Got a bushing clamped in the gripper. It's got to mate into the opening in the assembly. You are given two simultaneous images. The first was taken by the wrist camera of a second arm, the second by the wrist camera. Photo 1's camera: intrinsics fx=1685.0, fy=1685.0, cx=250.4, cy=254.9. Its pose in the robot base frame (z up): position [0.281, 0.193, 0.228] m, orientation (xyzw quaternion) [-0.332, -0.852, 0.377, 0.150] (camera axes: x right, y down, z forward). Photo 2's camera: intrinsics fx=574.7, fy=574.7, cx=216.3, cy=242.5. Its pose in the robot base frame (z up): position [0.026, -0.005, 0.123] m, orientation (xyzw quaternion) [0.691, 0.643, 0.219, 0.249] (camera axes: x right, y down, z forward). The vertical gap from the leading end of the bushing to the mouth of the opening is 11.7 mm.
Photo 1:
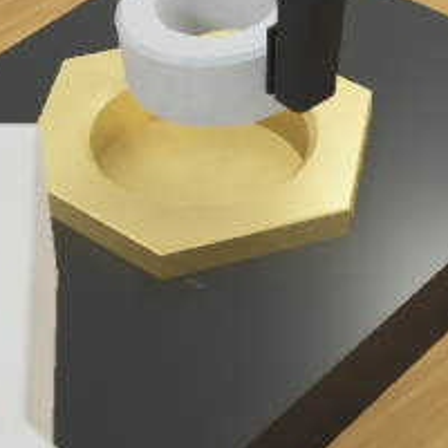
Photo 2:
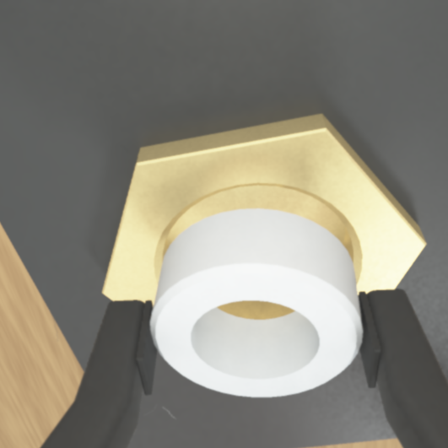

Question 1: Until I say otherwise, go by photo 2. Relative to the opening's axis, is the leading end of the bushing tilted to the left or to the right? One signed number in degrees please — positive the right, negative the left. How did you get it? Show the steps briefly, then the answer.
Leading end at (256,282)
10 mm back along its center line: (255,321)
If it were straight, that would be at (258,318)
The difference has a component of 3.6 px to the left
At about 5.36 px/mm, that's 3.6 / 5.36 = 0.7 mm
Its tail end leans asin(0.7 / 10) = 4° that way, so its leading end points to the right
So: 4
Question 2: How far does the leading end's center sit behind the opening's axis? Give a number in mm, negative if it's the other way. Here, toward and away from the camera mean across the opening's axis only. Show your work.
Photo 2: leading end at (256,282), opening at (257,270)
Photo 1: leading end at (225,65), opening at (199,129)
Let g be the gap along the axis, d the offset away from photo 2's camera, and s the offset to the right in photo 2
s ≈ -0.3 mm
In photo 2 it looks 2.4 mm out along the axis: 0.66 g + 0.75 d = 2.4
In photo 1 it looks 12.3 mm out along the axis: 0.79 g - 0.4 d - 0.46 s = 12.3
Solving: g = 11.8 mm, d = -7.2 mm
So: -7.2
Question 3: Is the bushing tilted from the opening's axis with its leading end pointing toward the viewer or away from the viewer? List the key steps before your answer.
If it were straight, the bushing would be seen about 43° from end-on
It's seen about 47° from end-on
Its tail end leans 47 - 43 = 4° away from the viewer, so its leading end points toward the viewer
So: Toward
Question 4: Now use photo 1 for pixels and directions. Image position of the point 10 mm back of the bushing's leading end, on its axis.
(219,21)
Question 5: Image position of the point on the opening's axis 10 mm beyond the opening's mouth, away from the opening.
(198,87)
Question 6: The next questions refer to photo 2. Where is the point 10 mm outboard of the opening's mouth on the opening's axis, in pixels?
(259,302)
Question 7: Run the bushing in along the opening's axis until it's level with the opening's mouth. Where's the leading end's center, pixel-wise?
(254,245)
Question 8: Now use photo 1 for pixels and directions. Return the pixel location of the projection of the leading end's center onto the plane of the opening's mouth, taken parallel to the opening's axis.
(225,113)
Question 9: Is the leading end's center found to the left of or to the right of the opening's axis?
Right
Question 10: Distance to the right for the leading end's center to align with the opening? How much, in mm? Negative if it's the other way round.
-5.2
